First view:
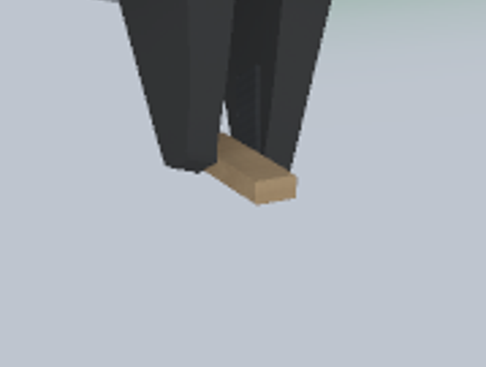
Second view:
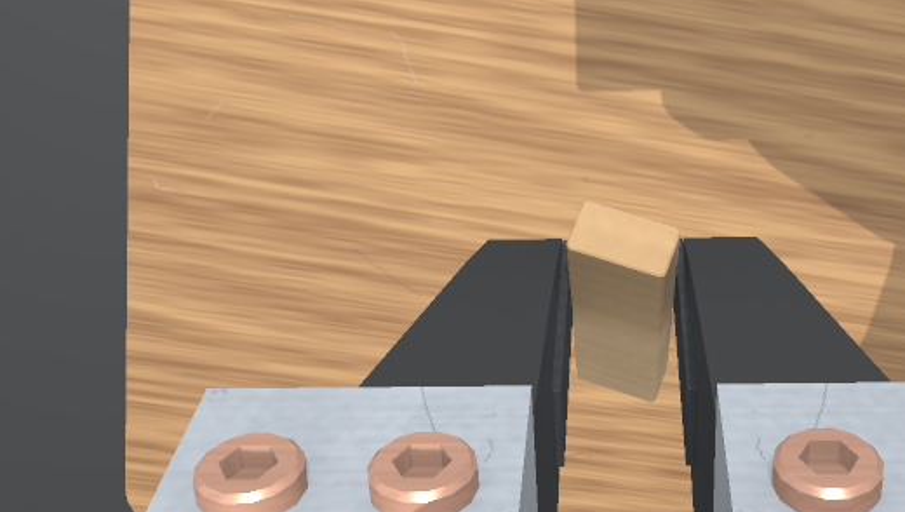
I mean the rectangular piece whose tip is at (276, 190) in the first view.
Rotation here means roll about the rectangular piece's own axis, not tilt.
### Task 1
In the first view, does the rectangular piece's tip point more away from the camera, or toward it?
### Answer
Toward
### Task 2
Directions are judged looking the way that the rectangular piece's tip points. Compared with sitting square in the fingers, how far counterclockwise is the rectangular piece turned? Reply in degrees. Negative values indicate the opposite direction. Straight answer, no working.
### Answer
-19
